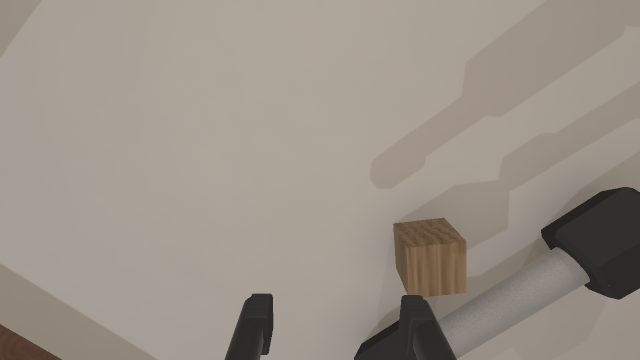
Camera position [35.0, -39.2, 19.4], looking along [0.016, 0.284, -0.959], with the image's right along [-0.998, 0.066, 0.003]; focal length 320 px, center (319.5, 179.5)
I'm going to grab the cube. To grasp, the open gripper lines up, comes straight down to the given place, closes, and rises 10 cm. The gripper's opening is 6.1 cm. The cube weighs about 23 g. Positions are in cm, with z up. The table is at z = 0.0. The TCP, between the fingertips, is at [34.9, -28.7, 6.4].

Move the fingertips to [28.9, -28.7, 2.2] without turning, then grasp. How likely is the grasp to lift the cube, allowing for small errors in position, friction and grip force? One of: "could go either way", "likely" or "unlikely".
likely

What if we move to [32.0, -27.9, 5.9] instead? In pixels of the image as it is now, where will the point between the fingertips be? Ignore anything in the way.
[394, 314]

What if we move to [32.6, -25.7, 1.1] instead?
[368, 293]

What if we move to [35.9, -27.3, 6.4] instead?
[317, 335]

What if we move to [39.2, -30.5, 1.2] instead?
[260, 234]

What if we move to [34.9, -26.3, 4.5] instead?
[336, 323]

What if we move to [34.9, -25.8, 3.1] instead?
[336, 313]
